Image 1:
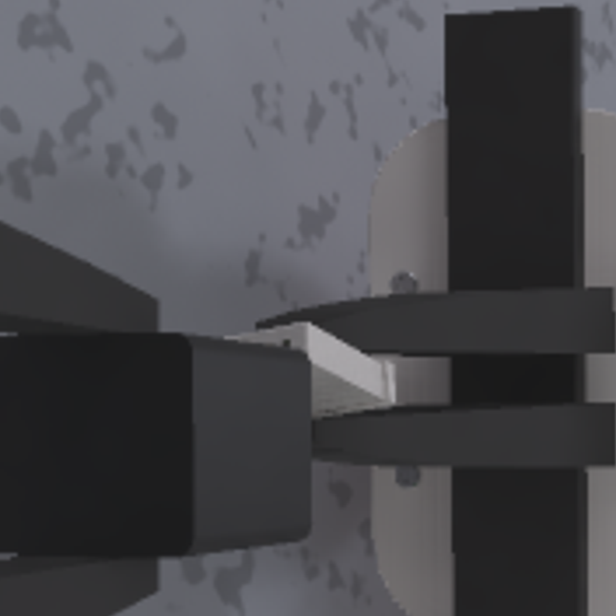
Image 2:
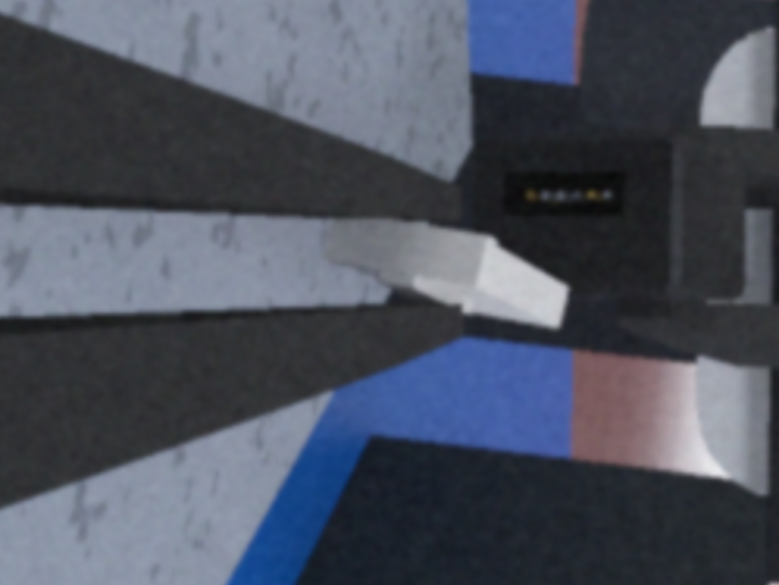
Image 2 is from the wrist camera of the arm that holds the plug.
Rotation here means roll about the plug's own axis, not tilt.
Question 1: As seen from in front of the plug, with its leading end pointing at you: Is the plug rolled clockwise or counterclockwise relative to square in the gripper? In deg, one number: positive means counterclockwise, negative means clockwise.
+9.3
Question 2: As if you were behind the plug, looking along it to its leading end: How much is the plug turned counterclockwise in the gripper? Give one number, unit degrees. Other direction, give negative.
-9.3
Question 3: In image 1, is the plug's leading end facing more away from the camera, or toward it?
toward
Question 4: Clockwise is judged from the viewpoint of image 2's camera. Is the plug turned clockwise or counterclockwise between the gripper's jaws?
clockwise
